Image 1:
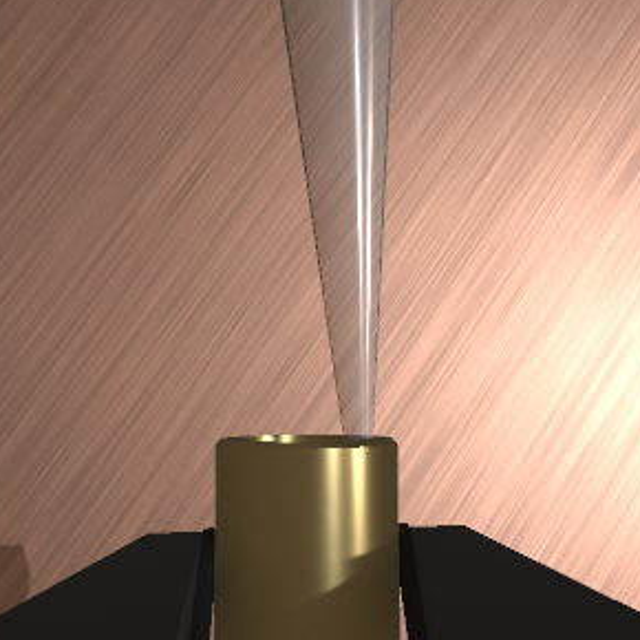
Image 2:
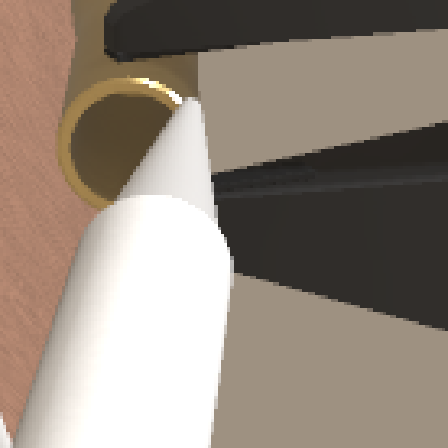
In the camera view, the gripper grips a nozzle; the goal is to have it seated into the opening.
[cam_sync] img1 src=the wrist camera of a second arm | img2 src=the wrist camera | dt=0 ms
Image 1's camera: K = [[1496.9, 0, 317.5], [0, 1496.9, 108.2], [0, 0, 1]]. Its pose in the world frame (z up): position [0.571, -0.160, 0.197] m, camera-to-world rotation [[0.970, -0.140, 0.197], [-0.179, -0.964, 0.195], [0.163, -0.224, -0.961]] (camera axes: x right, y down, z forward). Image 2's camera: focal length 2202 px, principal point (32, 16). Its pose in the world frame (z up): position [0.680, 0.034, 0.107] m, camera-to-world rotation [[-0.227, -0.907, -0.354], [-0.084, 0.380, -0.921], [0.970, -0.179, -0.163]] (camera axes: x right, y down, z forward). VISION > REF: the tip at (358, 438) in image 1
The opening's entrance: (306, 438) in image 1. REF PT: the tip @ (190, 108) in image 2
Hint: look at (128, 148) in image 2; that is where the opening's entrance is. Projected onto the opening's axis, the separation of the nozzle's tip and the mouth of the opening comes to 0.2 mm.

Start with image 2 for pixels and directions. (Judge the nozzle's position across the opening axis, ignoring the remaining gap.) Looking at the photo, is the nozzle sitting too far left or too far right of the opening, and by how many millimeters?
Too far right, 5.9 mm
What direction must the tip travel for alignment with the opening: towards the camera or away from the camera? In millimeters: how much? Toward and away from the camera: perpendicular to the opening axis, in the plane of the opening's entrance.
4.3 mm away
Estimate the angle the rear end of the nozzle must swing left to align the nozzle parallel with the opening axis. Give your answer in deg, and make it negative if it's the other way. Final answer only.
-4
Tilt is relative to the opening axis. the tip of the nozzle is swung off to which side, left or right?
right
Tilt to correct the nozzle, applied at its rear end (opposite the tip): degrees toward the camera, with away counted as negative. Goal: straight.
2°
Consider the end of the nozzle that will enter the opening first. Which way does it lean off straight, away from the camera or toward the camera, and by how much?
Toward the camera, 2°
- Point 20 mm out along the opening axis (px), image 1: (305, 184)
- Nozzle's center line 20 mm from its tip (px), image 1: (345, 175)
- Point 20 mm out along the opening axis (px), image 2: (123, 209)
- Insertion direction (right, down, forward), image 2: [0.06, -0.21, 0.98]
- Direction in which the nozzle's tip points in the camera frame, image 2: [0.14, -0.25, 0.96]
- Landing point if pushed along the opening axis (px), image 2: (190, 108)
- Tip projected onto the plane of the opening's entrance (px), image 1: (358, 442)
